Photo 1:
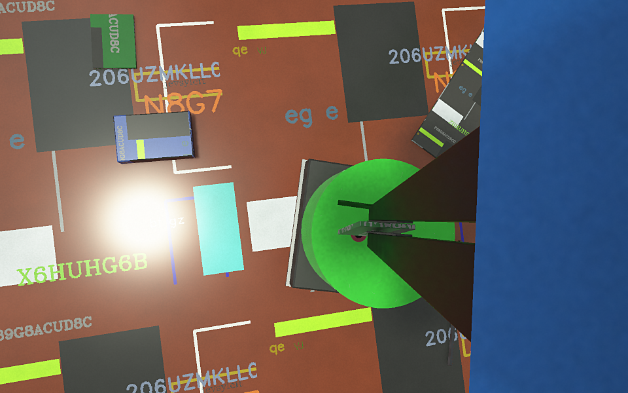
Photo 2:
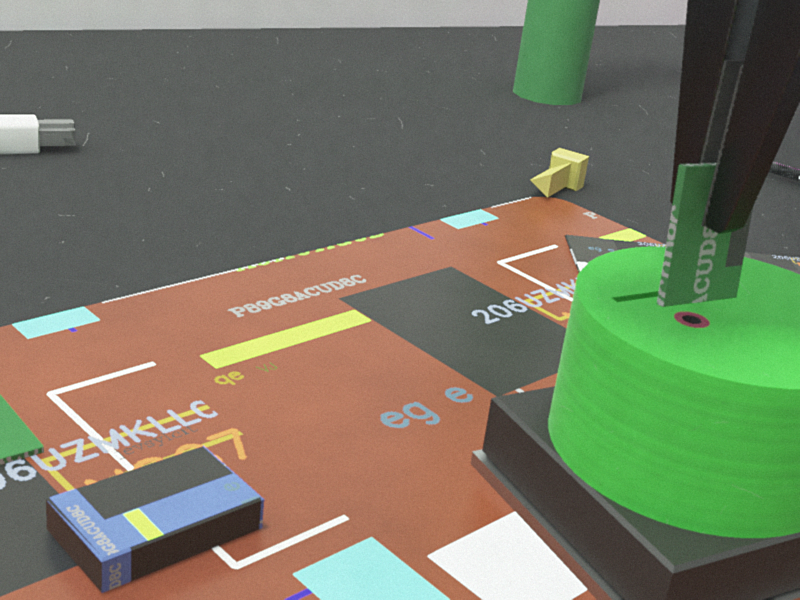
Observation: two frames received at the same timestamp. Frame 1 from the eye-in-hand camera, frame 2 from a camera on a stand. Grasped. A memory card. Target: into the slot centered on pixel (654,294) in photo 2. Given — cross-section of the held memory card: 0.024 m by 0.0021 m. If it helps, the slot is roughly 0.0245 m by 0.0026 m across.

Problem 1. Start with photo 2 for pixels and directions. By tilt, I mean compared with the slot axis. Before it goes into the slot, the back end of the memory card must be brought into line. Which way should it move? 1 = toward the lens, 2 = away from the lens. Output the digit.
1
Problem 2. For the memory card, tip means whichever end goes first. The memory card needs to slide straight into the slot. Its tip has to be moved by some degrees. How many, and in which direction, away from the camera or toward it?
8 degrees, away from the camera.
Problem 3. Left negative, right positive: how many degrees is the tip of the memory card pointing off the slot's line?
4°
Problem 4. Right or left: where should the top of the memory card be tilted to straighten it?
right
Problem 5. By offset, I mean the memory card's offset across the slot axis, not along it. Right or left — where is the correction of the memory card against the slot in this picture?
Left
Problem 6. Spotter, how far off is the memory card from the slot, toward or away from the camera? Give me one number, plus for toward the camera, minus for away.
+9.3 mm
